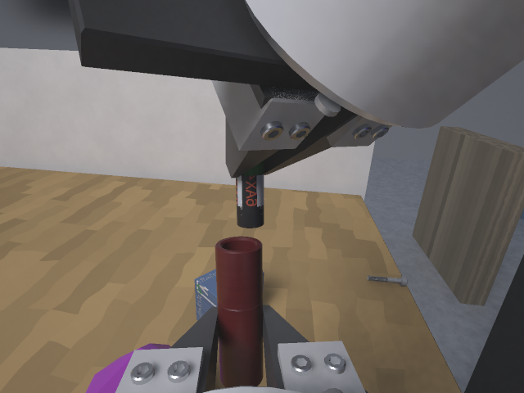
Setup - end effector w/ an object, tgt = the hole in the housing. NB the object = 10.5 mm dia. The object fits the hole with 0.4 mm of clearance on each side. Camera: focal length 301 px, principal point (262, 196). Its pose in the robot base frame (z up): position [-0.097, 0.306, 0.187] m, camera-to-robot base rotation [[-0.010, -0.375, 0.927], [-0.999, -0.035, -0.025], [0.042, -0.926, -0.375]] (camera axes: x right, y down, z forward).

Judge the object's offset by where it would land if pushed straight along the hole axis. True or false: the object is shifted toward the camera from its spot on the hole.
False

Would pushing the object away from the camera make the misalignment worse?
Yes

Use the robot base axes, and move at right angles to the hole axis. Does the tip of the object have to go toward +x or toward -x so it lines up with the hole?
-x

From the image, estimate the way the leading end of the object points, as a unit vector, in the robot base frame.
[-0.19, -0.05, -0.98]

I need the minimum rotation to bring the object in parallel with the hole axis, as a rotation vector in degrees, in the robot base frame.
[0, 0, 0]

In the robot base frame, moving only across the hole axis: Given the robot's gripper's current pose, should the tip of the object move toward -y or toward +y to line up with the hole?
+y

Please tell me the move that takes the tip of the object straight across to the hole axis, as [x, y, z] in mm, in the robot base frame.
[-13.8, 3.8, 2.4]

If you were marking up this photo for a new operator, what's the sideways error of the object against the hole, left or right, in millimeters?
Right, 4.4 mm

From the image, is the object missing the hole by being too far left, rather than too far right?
No

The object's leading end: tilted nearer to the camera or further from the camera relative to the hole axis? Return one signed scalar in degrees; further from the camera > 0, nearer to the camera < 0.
0
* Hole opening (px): (238, 243)
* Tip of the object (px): (250, 224)
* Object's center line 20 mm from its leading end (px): (249, 173)
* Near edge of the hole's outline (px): (238, 249)
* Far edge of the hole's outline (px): (239, 238)
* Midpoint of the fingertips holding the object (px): (246, 170)
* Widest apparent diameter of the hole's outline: 33 px
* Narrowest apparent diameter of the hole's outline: 11 px
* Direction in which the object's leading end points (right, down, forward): [0.01, 0.98, 0.20]
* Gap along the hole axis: 2.5 mm
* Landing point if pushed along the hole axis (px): (250, 230)
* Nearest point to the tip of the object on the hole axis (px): (238, 236)
